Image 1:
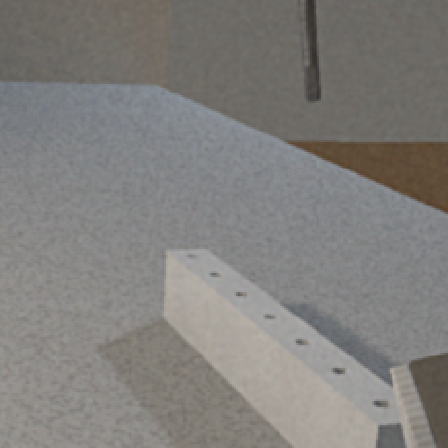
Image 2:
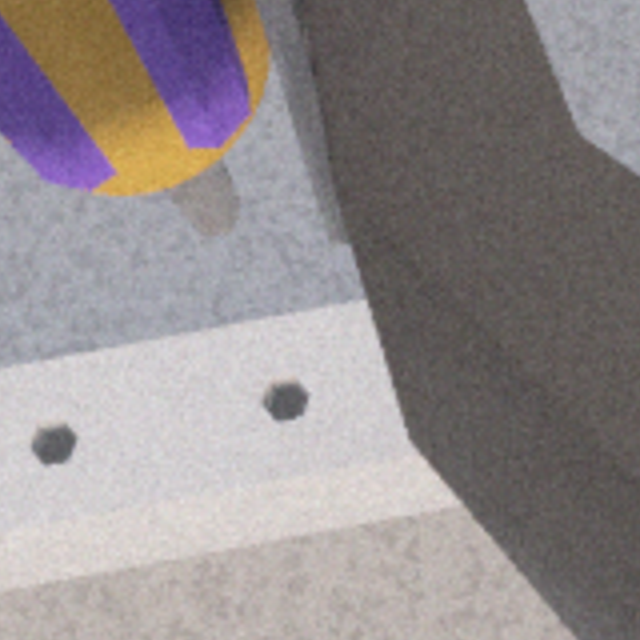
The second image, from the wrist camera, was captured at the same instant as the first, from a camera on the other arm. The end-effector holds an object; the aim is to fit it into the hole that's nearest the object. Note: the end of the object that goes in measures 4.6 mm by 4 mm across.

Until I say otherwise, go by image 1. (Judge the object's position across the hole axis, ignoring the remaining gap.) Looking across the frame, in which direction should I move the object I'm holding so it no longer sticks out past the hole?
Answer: To the right.
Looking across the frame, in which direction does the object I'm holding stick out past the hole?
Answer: To the left.
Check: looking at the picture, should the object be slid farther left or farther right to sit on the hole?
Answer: Farther right
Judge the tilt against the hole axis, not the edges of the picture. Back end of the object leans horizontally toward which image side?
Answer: Left
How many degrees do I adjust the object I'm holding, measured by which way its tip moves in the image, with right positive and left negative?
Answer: -9°
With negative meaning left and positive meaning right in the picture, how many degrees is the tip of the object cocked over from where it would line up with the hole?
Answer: 9°
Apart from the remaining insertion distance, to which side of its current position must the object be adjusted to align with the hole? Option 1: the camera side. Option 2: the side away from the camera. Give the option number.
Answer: 2
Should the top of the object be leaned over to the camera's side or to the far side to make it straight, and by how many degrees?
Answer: To the far side, 4 degrees.
